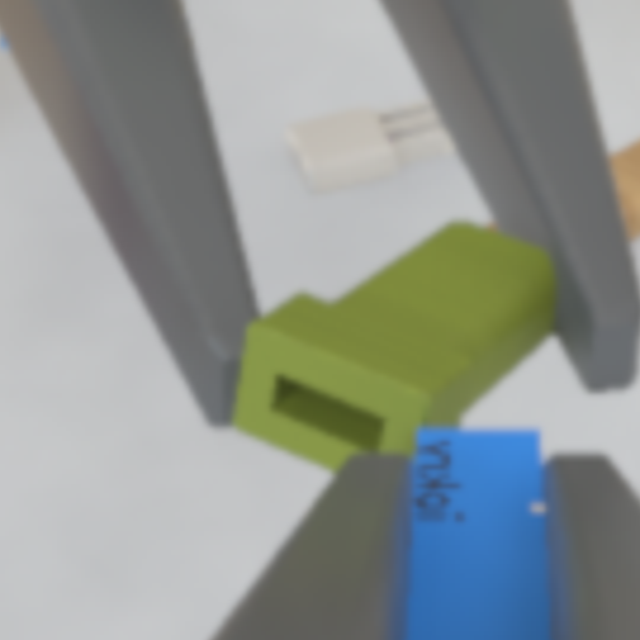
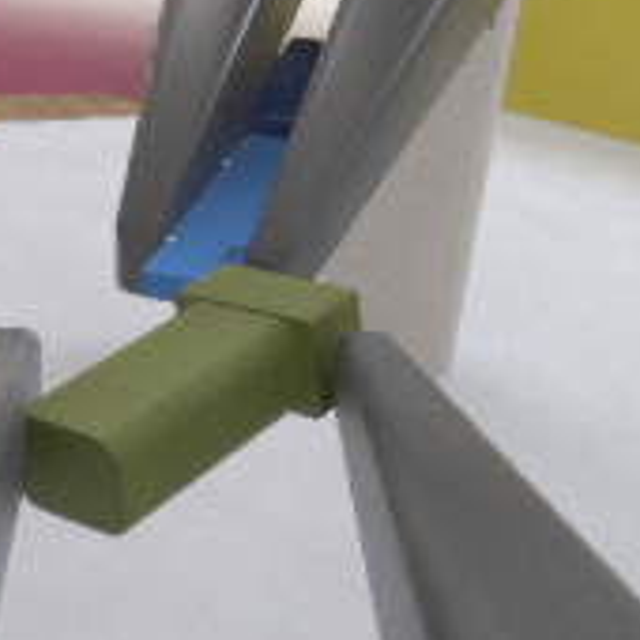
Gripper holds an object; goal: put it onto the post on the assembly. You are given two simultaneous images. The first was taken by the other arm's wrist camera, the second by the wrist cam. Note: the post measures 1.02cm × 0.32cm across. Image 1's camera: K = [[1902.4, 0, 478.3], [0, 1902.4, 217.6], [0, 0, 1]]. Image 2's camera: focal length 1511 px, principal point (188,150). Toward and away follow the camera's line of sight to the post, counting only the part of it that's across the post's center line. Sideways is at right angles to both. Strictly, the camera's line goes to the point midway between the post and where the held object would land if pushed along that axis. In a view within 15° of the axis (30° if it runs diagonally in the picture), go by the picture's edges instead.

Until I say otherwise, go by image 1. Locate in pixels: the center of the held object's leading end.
(327,414)
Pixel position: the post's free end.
(478,445)
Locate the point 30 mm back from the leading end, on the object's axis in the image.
(479,295)
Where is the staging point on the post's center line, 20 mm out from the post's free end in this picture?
(478,320)
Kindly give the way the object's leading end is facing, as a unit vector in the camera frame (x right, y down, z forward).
[-0.43, 0.30, -0.85]
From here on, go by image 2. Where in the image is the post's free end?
(186,290)
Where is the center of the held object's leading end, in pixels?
(294,321)
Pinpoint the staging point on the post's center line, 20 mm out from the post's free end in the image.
(135,364)
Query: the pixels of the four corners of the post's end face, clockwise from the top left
(142,270), (232,284), (230,311), (140,297)
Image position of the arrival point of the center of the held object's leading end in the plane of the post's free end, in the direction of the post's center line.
(301,306)
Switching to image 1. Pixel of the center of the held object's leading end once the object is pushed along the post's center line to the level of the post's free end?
(323,443)
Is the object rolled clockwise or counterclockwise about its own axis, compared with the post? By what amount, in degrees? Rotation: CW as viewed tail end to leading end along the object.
Counterclockwise, 9.6°
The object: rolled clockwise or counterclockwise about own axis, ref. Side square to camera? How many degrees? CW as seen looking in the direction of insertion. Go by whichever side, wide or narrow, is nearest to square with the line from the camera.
Clockwise, 35.5°
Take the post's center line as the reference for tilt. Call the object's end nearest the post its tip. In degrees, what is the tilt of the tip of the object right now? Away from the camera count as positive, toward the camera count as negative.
-6.6°
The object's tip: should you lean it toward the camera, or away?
away
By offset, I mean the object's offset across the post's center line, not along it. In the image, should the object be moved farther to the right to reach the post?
Yes
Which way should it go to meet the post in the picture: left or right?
Right
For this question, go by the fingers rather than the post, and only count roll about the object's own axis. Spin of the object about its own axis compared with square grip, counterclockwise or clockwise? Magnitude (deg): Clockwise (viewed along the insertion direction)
Counterclockwise, 10.5°
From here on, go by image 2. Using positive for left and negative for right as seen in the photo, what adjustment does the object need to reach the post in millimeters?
+11.8 mm
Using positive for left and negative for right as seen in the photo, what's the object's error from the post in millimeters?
-11.8 mm
